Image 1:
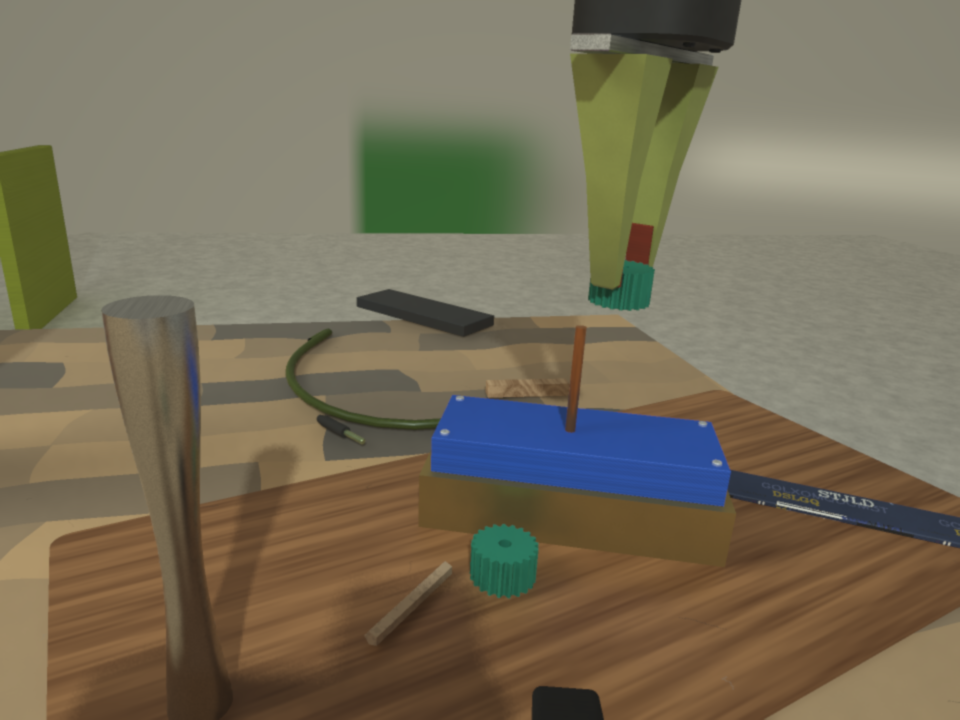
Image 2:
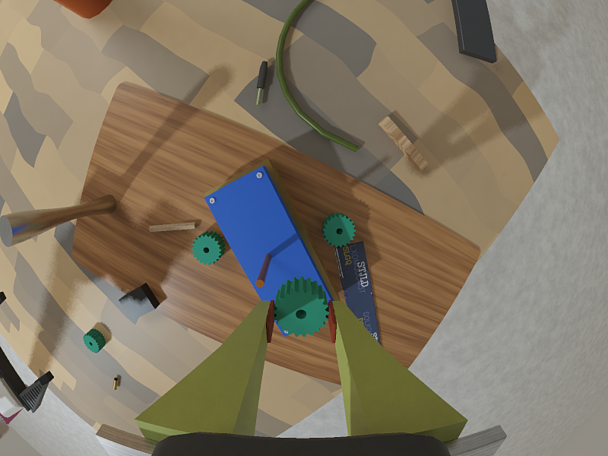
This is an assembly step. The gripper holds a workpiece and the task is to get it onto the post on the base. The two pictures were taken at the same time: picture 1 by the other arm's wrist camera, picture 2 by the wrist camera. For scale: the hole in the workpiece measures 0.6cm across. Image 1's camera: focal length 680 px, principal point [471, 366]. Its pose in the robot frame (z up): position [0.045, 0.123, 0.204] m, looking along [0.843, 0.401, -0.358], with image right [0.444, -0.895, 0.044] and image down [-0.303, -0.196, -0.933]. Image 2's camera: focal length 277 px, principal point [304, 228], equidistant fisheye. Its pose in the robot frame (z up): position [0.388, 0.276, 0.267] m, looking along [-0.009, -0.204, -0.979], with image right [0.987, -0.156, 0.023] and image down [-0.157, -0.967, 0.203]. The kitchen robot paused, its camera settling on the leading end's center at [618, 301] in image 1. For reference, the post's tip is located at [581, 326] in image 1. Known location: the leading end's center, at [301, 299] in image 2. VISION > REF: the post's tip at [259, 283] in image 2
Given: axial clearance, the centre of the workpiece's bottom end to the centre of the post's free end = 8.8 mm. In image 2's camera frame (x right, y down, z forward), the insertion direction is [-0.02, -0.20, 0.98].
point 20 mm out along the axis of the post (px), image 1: [585, 286]
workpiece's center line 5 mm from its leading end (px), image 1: [619, 292]
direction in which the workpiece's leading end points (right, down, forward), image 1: [-0.04, 0.93, 0.38]
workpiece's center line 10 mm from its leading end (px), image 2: [301, 307]
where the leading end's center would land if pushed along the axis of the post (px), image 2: [301, 293]
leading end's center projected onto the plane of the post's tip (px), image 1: [616, 318]
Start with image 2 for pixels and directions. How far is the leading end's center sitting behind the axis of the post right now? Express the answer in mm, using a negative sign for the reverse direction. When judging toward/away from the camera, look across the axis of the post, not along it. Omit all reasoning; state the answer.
2.8
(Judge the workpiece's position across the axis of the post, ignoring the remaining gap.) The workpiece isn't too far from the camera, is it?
Yes, it is.
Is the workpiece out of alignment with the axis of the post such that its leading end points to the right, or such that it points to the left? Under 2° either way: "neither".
neither
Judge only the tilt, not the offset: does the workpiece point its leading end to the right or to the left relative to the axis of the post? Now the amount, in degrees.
1° right
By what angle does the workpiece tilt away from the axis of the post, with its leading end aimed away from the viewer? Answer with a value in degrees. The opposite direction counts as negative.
-1
